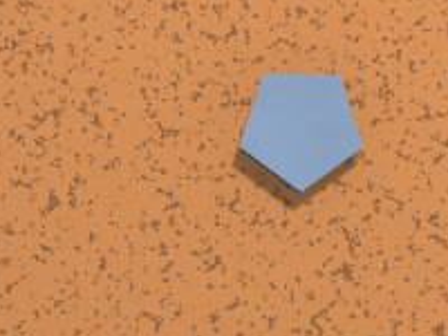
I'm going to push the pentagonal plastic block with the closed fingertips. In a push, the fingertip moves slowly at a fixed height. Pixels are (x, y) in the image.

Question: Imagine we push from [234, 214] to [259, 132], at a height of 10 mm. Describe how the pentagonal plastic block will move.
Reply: It slides, and turns clockwise by about 20° (seen from above).
